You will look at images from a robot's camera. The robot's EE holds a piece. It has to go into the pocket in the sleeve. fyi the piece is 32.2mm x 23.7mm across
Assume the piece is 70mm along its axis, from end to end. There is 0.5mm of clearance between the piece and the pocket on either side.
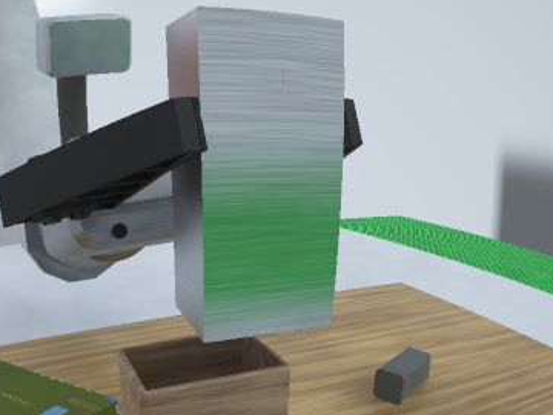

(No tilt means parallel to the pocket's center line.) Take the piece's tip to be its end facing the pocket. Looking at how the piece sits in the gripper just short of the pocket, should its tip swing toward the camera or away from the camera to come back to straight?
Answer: Its tip should swing 3° toward the camera.
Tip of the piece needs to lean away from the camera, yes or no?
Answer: No
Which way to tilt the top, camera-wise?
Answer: Away from the camera.
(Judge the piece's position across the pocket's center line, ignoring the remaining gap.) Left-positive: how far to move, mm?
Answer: 12.6 mm
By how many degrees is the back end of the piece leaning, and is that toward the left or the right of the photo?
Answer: 2°, toward the right.
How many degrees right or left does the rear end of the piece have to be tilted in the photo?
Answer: 2° left.
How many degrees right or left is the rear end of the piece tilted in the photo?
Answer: 2° right.
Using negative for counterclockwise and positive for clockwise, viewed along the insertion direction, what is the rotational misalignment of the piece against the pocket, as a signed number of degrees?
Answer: +2°
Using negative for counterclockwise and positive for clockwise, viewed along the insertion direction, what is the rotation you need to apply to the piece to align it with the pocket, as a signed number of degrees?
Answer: -2°
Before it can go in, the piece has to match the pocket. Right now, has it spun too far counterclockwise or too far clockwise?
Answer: clockwise
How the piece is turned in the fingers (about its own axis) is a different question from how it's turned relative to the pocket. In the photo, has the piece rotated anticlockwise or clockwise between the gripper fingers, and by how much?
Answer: It has rotated 9° clockwise between the fingers.
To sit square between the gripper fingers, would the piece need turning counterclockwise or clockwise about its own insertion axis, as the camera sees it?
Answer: Counterclockwise
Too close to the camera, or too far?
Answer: Too far.
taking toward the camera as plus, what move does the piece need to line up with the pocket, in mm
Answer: +6.8 mm
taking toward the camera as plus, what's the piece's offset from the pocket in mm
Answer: -6.8 mm
